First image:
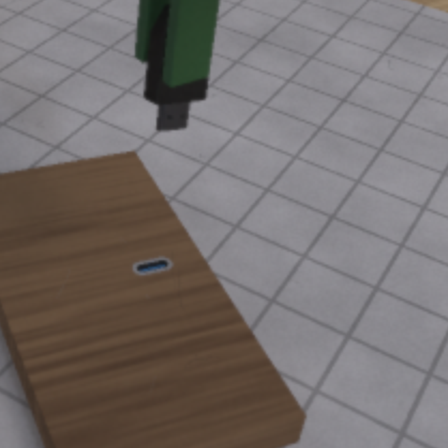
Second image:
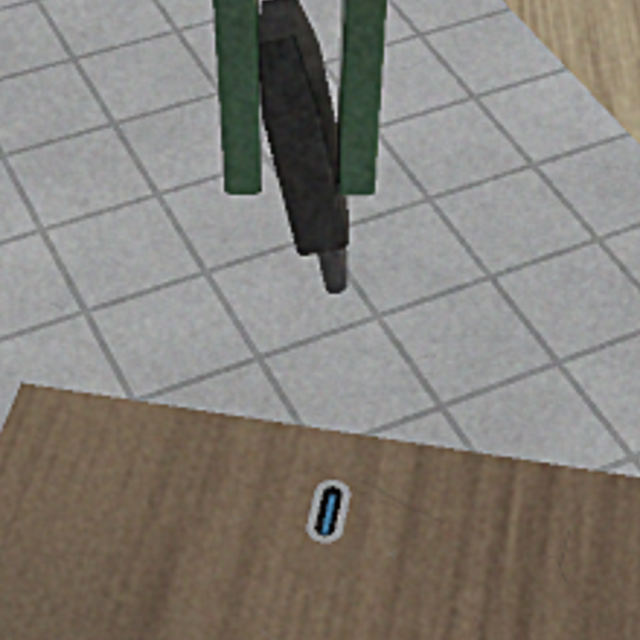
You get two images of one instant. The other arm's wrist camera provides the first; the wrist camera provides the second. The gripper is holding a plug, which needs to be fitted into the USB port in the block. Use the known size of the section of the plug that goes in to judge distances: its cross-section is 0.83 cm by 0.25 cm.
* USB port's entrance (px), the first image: (152, 266)
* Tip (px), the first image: (171, 128)
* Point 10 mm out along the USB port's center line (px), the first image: (155, 237)
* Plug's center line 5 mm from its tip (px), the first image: (173, 108)
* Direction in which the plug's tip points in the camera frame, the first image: [-0.10, 0.93, 0.36]
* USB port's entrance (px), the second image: (328, 511)
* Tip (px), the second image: (337, 273)
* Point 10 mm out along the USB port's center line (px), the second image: (330, 466)
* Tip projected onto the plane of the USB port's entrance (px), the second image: (329, 506)
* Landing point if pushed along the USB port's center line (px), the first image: (155, 265)
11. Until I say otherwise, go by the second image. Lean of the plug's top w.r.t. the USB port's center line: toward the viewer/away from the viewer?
Away
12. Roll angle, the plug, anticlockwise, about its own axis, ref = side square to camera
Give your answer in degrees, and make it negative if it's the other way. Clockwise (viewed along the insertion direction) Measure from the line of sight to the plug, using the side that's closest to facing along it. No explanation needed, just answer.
-7
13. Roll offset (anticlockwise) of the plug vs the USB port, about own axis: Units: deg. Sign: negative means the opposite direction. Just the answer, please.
11
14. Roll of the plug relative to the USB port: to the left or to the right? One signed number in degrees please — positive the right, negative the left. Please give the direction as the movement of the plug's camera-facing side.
11
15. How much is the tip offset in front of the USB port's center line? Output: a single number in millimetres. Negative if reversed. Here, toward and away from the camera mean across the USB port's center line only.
-1
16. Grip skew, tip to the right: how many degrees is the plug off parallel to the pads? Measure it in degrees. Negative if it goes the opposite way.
13
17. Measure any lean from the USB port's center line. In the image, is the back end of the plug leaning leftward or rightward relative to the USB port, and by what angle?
Leftward, 13°
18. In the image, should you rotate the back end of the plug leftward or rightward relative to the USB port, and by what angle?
Rightward, 13°
